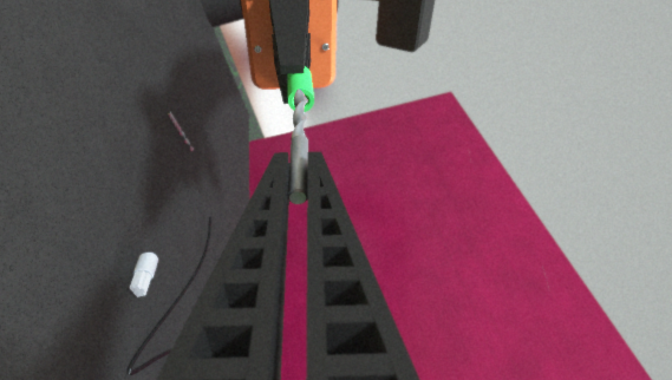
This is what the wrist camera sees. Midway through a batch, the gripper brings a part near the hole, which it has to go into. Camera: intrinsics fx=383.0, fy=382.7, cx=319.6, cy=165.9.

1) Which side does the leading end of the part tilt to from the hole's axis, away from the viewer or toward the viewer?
Away

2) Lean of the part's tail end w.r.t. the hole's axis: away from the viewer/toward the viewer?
Toward

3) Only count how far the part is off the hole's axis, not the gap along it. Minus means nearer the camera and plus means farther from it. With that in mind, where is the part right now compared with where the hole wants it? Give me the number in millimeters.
-7 mm

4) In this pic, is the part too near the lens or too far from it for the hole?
Too near

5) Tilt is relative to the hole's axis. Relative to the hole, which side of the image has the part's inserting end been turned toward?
Right

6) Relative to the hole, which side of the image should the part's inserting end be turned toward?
Left
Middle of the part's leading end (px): [301, 94]
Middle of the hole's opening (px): [301, 101]
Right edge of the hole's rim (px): [308, 100]
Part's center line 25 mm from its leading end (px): [300, 127]
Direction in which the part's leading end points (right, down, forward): [-0.02, -0.60, 0.80]
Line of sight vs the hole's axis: 29°
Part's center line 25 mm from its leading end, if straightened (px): [303, 129]
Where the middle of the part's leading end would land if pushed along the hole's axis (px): [300, 86]
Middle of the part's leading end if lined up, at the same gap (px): [301, 109]
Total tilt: 3°
